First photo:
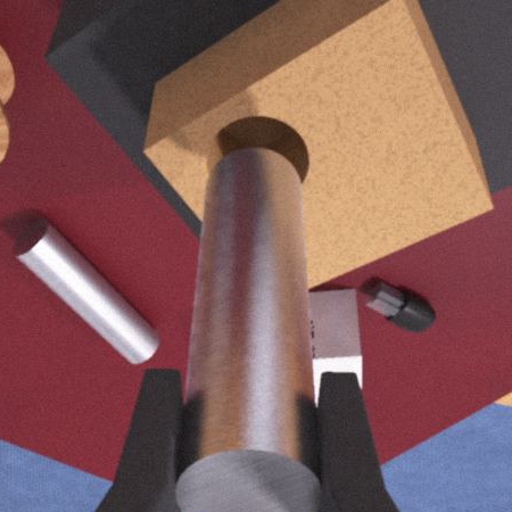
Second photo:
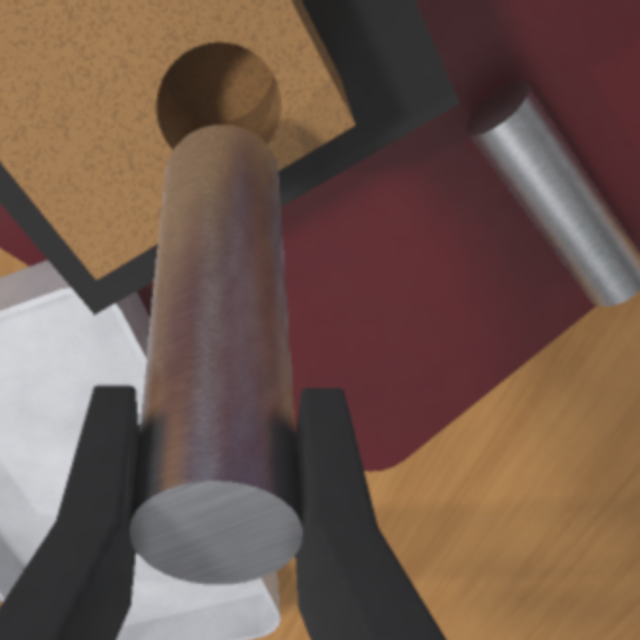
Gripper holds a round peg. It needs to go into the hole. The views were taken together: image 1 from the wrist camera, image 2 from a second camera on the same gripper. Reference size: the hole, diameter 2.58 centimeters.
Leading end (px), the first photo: (253, 193)
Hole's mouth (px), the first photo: (257, 163)
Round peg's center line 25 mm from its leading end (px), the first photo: (252, 258)
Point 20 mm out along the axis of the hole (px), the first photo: (256, 215)
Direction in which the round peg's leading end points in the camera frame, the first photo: [0.03, -0.75, 0.66]
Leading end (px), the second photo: (221, 179)
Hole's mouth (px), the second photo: (218, 109)
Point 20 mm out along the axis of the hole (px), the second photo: (218, 147)
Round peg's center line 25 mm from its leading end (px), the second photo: (220, 255)
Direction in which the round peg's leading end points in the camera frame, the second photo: [0.03, -0.75, 0.66]
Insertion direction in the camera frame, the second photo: [0.02, -0.67, 0.74]
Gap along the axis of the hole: 20.1 mm
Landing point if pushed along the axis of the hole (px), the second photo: (221, 139)
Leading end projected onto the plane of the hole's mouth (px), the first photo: (255, 141)

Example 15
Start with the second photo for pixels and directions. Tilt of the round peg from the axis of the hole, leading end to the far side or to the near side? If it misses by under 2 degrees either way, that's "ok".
Near side

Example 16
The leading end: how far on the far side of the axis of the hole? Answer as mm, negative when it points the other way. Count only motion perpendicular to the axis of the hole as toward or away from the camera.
+6.2

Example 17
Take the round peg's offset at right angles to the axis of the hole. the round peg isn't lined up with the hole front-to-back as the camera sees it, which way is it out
back, away from the camera

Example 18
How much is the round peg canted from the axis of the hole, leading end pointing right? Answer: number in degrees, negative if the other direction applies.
+1

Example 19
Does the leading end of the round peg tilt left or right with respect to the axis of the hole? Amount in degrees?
Right, 1 degree

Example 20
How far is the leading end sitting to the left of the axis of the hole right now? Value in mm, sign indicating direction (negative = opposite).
-0.6
